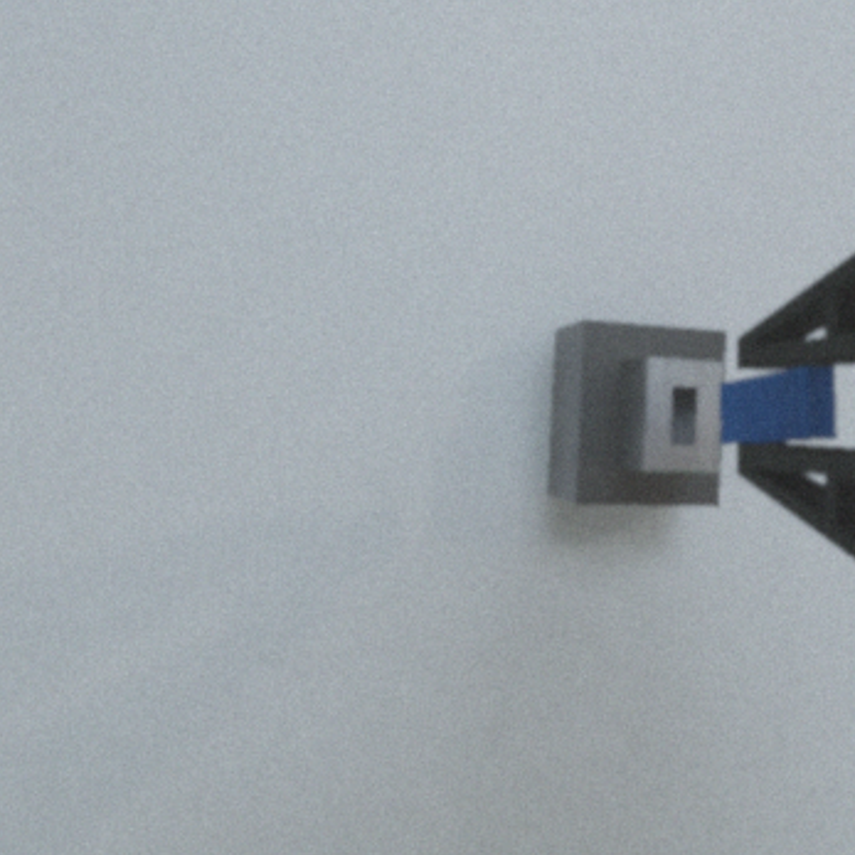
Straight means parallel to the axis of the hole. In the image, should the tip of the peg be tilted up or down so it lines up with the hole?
up

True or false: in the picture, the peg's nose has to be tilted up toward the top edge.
True

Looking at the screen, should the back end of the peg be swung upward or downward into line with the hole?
downward

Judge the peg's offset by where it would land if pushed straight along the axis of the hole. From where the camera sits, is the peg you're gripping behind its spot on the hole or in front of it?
Behind

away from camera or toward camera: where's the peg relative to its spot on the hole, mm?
away from camera, 0.9 mm

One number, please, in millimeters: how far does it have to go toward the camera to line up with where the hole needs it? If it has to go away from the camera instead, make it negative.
+0.9 mm
